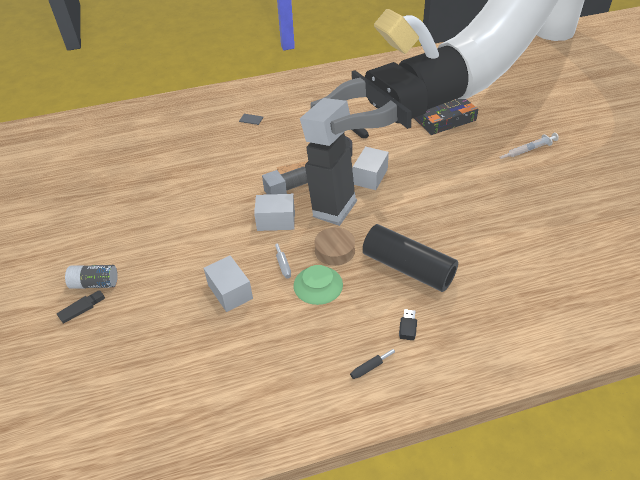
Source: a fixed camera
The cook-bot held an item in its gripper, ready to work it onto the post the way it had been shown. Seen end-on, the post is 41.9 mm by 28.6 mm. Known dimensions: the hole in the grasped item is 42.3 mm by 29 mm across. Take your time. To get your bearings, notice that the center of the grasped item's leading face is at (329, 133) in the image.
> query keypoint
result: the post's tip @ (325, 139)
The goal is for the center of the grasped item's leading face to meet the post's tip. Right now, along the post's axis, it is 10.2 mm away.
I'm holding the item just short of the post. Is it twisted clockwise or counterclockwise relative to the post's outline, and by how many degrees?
Clockwise, 7 degrees.
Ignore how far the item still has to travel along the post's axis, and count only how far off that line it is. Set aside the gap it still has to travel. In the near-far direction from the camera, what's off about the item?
It's too near the camera.
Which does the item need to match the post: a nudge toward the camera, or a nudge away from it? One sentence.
It needs a nudge away from the camera.
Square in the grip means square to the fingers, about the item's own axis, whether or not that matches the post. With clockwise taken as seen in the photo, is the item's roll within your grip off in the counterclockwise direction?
Yes
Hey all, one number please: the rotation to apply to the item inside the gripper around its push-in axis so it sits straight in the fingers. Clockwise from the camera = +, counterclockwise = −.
28°
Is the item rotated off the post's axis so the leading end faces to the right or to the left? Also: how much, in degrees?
Right, 6°
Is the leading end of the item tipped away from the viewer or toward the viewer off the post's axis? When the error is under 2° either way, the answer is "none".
Toward
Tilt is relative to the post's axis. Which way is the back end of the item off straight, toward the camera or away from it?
Away from the camera, by 4°.
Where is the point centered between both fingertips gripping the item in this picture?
(321, 118)
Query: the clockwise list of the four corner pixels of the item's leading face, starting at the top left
(306, 141), (329, 121), (352, 124), (329, 146)
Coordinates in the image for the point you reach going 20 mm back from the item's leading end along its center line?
(325, 117)
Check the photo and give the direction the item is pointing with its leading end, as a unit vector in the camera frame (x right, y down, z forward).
[0.22, 0.75, 0.62]
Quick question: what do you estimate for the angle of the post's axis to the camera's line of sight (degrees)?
57°
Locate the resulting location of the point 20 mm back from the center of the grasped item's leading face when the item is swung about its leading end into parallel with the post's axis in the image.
(327, 118)
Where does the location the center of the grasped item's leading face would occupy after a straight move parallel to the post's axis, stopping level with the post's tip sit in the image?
(330, 140)
